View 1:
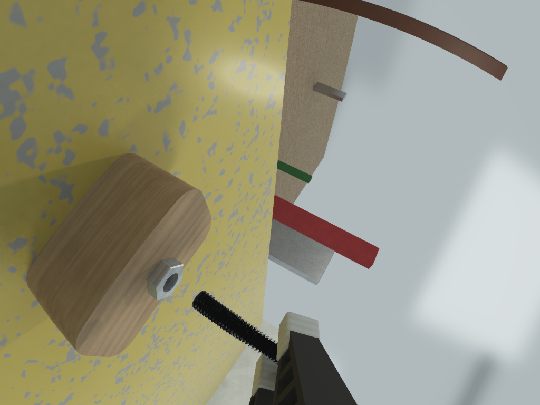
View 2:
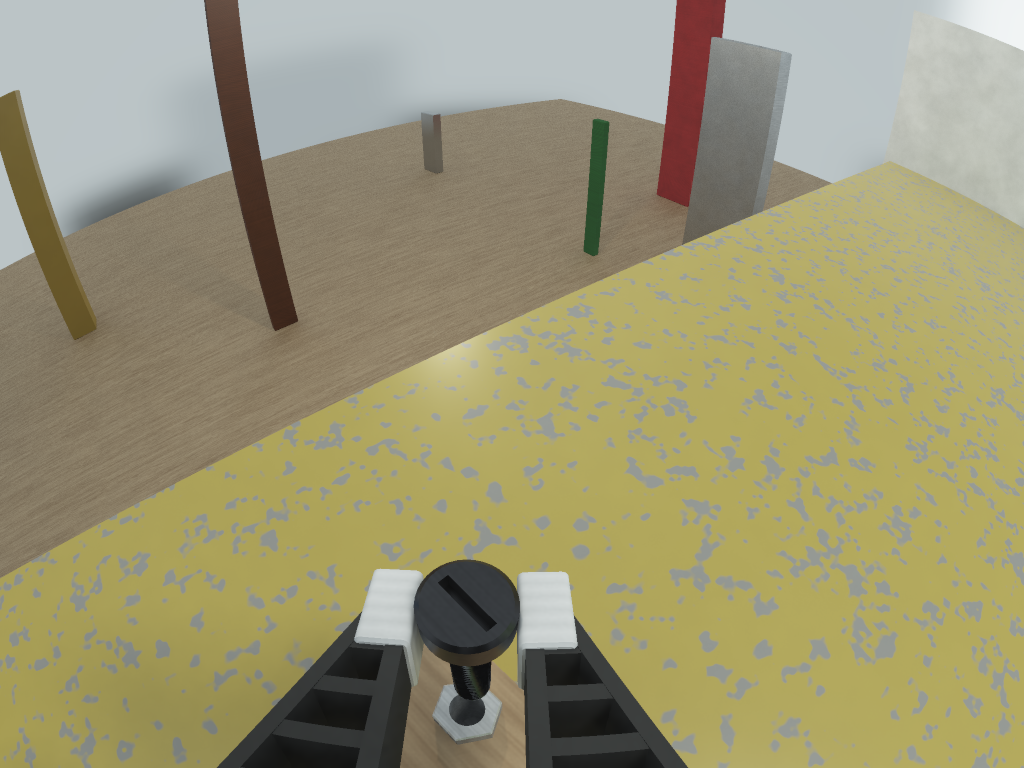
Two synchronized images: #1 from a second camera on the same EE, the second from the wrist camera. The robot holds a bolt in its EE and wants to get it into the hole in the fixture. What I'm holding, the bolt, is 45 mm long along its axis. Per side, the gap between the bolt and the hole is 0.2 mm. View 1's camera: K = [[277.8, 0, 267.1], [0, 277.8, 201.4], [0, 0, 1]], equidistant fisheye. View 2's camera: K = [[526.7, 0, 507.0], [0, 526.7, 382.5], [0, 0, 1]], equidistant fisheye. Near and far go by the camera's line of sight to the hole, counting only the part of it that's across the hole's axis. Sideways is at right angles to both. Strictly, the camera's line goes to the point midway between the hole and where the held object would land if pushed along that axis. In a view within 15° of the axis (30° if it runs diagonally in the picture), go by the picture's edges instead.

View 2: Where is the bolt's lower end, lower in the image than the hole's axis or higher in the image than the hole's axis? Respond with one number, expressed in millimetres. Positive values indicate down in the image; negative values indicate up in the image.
-3.2
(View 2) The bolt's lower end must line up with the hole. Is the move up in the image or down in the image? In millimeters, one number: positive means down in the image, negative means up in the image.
3.2
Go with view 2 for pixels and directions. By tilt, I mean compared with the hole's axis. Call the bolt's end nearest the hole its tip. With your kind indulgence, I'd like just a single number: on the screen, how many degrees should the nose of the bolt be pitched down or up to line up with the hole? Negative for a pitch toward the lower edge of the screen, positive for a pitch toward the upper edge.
-1.6°
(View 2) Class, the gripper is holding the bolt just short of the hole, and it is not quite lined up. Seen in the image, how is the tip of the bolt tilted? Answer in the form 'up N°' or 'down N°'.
up 1.6°
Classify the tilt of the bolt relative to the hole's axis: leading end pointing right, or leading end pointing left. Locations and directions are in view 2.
Left
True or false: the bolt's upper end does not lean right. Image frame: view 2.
false
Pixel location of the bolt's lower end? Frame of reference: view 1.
(198, 298)
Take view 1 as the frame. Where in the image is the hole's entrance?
(170, 282)
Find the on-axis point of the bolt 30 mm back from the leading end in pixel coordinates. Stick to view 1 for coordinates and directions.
(268, 347)
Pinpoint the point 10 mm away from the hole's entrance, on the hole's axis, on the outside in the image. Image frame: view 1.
(192, 298)
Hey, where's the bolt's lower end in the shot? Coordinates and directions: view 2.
(472, 684)
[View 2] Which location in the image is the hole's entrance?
(467, 709)
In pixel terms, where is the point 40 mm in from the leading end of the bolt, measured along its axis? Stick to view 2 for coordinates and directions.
(467, 616)
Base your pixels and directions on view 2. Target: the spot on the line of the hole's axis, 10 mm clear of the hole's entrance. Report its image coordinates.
(463, 698)
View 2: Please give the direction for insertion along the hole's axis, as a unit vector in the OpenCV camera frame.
[0.00, 0.76, 0.65]
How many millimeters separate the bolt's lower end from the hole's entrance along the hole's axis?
10.7 mm
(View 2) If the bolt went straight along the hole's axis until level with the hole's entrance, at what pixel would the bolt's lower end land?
(474, 696)
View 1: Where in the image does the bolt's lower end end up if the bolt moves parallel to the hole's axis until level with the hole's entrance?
(175, 282)
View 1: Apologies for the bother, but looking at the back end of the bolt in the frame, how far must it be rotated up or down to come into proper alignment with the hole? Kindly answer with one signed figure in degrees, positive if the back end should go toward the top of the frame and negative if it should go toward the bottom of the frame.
+2.8°
